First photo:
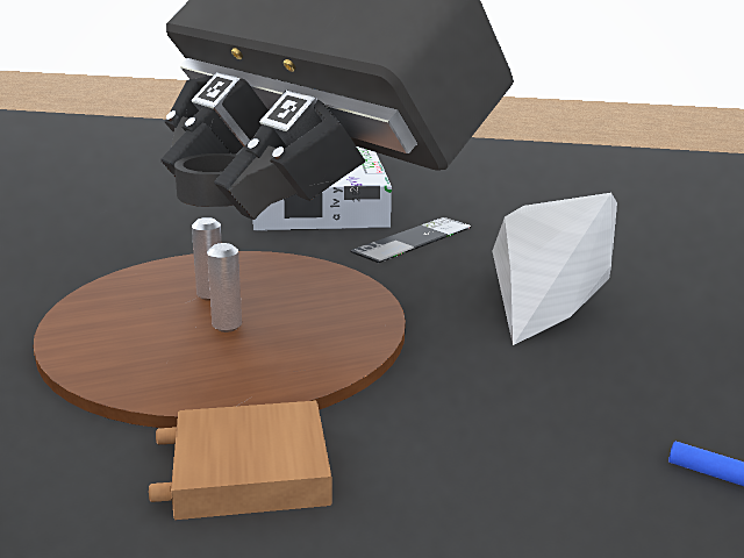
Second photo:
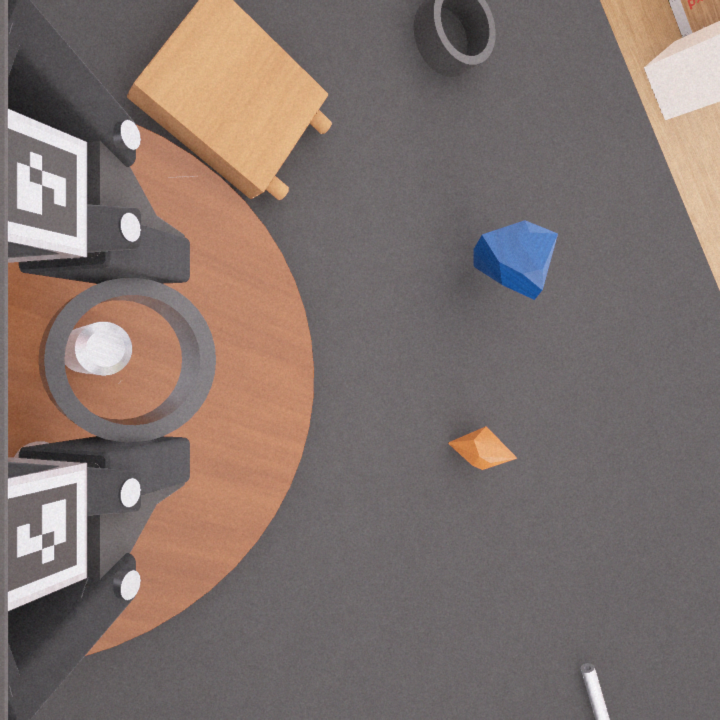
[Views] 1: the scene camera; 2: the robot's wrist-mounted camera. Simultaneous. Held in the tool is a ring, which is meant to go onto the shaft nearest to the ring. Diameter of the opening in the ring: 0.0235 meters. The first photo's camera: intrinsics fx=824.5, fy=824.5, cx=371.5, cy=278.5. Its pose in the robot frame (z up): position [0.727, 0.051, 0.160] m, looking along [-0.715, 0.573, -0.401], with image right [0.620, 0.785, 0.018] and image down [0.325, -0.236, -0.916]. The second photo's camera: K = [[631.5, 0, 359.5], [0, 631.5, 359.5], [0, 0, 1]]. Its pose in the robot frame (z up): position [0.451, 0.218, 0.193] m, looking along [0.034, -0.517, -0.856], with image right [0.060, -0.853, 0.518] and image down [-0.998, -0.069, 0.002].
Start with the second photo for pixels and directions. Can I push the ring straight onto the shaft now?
Yes. It's lined up and straight, so slide it straight on.
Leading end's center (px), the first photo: [216, 195]
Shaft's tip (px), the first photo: [222, 246]
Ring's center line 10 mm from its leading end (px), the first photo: [215, 169]
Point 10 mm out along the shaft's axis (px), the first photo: [221, 222]
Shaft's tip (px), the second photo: [105, 348]
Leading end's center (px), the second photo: [122, 359]
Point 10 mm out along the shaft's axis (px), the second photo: [113, 347]
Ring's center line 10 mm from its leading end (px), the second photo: [133, 360]
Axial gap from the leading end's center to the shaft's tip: 20.6 mm
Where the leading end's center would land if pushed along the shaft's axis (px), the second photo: [104, 359]
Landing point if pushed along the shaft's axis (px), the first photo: [219, 244]
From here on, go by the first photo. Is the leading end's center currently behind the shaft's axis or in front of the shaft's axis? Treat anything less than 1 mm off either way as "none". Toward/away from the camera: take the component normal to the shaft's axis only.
Behind
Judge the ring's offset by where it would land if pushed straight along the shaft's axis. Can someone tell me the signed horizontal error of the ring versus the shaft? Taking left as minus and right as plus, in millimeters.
-1.1 mm
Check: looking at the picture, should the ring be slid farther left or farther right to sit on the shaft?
Farther right
